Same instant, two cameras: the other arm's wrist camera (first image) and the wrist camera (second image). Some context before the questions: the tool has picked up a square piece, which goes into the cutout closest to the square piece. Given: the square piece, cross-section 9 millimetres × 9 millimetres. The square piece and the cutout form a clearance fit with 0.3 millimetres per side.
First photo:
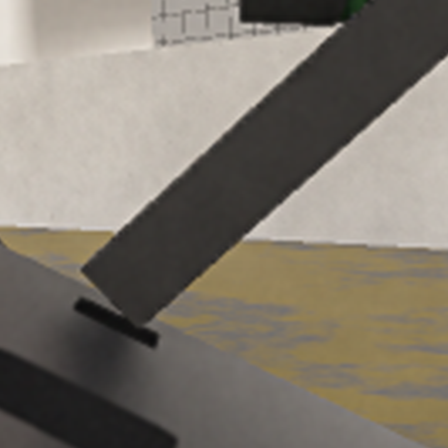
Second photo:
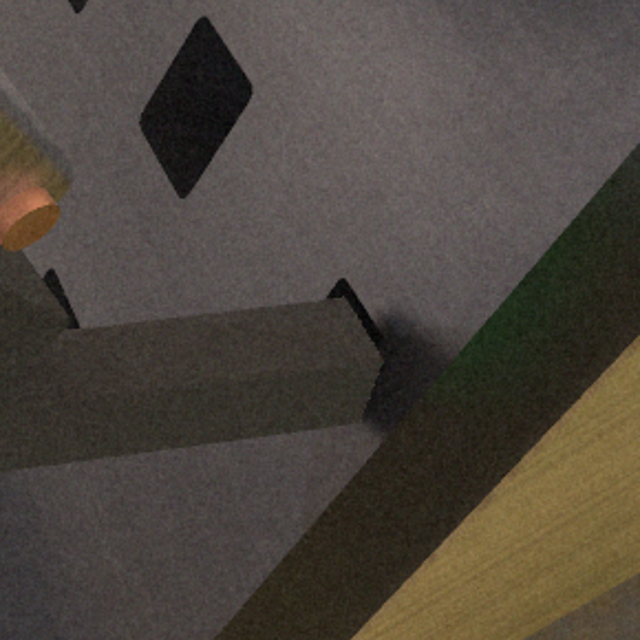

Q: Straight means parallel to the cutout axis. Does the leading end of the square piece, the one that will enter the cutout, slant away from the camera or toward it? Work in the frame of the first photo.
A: away
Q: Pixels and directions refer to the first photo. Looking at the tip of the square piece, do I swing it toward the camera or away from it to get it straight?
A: Toward
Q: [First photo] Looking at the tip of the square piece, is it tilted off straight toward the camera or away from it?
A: Away
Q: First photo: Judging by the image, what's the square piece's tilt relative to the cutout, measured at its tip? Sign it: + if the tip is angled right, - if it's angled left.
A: -21.1°
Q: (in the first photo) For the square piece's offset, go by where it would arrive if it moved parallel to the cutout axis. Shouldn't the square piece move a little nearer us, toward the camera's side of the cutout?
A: Yes
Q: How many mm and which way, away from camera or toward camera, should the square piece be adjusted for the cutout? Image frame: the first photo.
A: 4.6 mm toward the camera.
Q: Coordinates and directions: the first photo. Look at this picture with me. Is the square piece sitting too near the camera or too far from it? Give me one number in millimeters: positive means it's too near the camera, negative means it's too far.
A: -4.6 mm
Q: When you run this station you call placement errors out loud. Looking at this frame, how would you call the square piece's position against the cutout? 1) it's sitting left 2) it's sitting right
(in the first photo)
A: 1
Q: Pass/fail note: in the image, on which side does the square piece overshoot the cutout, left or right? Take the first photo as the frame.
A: Left
